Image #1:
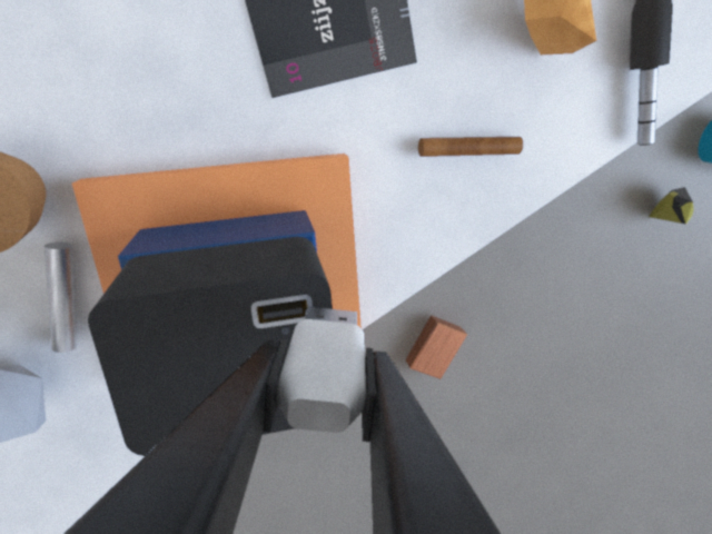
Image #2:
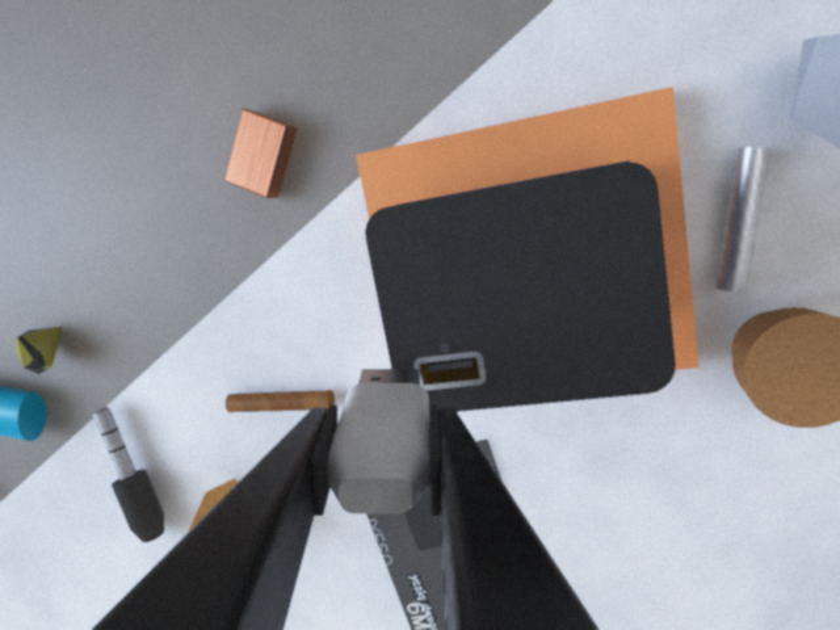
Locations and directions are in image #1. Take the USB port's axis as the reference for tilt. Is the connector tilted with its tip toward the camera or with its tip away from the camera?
It's tilted 6° with its tip away from the camera.
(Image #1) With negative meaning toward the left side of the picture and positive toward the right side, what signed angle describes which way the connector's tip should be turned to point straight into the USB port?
-10°
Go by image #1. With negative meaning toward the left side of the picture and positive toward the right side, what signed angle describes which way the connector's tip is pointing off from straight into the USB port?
+10°
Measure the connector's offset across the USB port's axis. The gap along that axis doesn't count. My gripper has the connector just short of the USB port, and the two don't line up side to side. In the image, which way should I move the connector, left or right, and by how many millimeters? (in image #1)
Left, 11.2 mm
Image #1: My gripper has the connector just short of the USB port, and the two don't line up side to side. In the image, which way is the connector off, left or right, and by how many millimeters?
Right, 11.2 mm
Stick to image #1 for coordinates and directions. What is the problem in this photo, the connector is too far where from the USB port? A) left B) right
B
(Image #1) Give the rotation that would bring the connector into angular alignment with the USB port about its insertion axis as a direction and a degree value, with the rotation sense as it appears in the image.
anticlockwise 11 deg
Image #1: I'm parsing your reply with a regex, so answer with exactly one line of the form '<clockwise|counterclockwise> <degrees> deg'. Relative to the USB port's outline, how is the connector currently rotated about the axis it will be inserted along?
clockwise 11 deg
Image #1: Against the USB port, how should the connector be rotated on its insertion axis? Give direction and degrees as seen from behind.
Anticlockwise 11°
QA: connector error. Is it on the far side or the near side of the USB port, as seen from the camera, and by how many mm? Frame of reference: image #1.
Far side, 2.5 mm
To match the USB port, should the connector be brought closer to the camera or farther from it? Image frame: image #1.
Closer
